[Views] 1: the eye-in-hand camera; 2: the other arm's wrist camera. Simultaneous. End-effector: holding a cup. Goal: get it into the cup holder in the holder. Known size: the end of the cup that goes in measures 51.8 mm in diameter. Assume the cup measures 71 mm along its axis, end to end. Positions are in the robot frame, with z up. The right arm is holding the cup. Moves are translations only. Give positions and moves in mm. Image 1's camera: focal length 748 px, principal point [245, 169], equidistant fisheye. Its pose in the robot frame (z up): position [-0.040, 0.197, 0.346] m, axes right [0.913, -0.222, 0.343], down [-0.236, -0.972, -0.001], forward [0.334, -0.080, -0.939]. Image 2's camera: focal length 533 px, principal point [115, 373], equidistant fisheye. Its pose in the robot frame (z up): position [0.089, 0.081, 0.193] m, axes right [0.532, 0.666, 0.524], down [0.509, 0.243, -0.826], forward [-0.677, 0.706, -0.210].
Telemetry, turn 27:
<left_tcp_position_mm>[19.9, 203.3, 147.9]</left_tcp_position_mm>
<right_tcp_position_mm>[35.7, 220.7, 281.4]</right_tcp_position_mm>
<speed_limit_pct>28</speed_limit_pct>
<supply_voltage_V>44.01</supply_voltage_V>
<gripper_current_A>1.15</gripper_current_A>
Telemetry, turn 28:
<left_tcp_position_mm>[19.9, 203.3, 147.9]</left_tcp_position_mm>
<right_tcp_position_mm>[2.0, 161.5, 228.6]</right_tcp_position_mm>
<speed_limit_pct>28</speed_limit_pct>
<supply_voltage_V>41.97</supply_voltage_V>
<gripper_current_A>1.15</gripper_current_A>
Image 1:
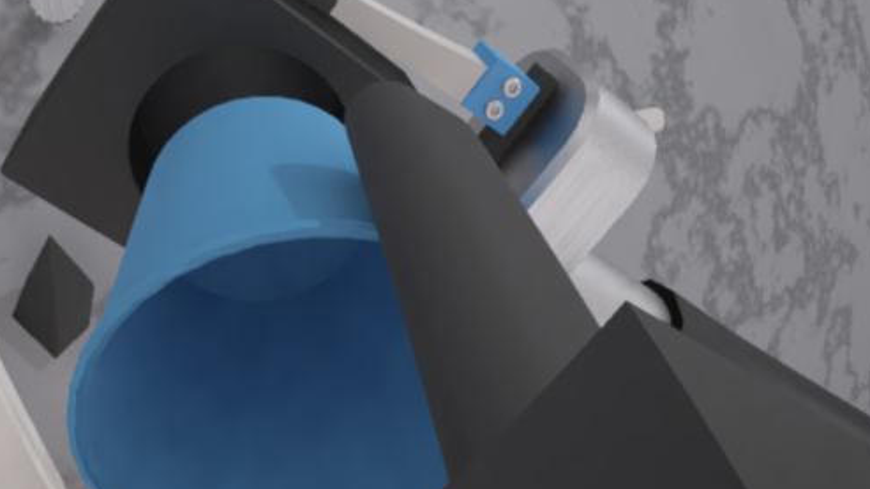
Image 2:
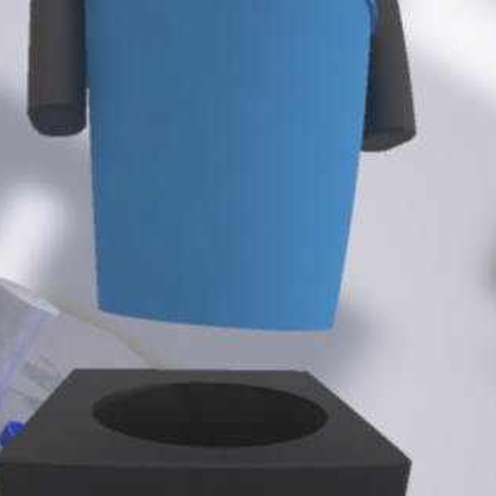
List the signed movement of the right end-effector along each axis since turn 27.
[-33.7, -59.2, -52.8]
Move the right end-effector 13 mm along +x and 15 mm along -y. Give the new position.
[15.0, 146.5, 228.6]
